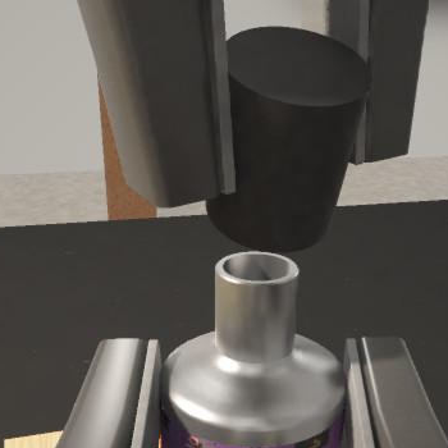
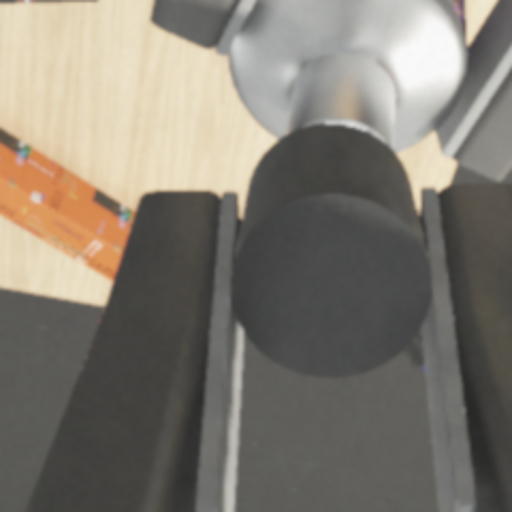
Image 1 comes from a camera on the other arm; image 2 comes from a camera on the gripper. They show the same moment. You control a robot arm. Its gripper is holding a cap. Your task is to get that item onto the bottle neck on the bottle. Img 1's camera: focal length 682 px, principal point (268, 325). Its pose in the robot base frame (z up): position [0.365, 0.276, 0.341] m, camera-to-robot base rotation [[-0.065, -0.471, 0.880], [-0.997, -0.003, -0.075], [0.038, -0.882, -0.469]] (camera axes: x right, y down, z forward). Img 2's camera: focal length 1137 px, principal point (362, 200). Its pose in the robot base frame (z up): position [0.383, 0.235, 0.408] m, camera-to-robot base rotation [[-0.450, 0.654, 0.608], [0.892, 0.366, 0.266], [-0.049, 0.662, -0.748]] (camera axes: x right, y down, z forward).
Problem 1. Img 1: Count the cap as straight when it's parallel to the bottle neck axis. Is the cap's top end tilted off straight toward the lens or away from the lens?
Toward the lens, 21 degrees.

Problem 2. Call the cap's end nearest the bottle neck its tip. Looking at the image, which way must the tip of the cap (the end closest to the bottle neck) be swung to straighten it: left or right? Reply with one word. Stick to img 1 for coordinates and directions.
right

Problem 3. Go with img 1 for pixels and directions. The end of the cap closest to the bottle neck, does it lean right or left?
It leans left.

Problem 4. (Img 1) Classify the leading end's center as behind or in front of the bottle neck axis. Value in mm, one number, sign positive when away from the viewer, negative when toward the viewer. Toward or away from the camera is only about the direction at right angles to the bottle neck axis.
-2.3

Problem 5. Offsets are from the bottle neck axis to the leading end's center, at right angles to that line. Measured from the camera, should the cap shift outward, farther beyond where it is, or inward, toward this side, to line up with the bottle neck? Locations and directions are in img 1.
Outward

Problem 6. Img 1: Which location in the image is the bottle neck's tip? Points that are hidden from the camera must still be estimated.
(257, 266)

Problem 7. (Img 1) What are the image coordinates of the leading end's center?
(268, 210)

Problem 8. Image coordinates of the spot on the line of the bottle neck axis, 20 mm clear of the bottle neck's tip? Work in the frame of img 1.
(261, 147)

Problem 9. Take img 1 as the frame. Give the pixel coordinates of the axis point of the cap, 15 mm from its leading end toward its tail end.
(284, 127)

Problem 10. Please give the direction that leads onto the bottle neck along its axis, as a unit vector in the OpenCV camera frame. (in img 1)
[-0.04, 0.88, 0.47]

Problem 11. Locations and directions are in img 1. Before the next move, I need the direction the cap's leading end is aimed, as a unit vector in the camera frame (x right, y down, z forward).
[-0.15, 0.65, 0.74]

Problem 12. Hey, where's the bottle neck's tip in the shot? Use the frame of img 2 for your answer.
(337, 163)

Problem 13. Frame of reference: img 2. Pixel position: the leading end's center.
(329, 202)

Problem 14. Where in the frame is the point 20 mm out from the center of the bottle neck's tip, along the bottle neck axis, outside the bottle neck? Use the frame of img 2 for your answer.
(326, 274)

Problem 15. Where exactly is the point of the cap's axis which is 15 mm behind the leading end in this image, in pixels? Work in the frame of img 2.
(330, 251)

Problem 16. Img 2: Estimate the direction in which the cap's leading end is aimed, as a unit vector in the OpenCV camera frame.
[-0.03, -0.35, 0.94]

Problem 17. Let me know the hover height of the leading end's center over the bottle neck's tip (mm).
10.7

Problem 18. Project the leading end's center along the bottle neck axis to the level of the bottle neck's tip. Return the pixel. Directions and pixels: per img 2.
(335, 146)

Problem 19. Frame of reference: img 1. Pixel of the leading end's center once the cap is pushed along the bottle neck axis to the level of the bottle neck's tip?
(266, 272)

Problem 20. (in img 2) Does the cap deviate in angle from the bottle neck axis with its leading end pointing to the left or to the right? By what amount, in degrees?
3° left

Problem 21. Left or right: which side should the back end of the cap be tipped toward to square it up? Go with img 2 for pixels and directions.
Left
